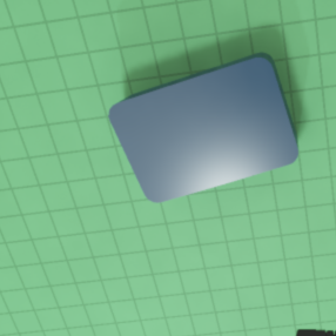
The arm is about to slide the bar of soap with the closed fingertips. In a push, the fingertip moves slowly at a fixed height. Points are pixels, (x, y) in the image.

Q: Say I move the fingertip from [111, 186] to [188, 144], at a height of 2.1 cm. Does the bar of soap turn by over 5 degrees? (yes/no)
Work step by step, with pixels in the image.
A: In the image, it goes mostly right.
The center of mass is at [208, 128]. Projected to the push's height, it's at [206, 132].
The push's line passes through the center of mass.
Pushing right, through the center of mass, slides it with almost no turn.
Answer: no
